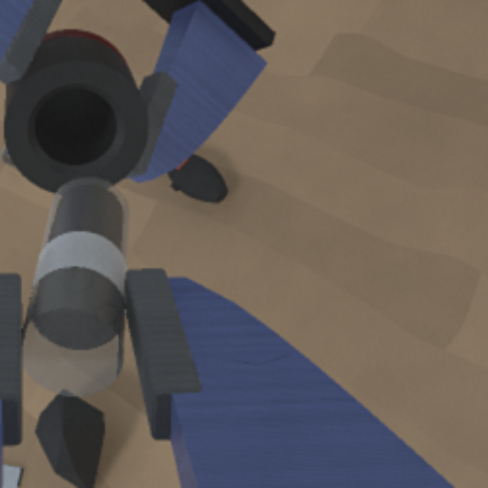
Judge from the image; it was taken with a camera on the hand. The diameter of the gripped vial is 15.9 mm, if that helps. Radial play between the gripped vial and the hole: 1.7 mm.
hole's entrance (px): (76, 130)
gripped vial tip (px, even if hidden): (90, 210)
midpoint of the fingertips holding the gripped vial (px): (73, 291)
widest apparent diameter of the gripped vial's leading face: 71 px
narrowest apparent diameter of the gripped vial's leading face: 62 px
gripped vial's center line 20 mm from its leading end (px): (83, 263)
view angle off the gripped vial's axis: 29°
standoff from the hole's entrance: 28.2 mm
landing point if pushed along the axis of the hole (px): (80, 154)
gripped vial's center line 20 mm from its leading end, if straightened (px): (99, 261)
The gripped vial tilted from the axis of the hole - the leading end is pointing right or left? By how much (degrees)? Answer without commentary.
8° right
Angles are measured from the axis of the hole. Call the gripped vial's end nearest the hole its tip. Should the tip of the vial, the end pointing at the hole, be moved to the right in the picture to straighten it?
No
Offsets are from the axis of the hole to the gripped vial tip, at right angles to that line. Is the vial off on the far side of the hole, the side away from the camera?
Yes
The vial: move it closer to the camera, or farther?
Closer
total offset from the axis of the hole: 6.3 mm
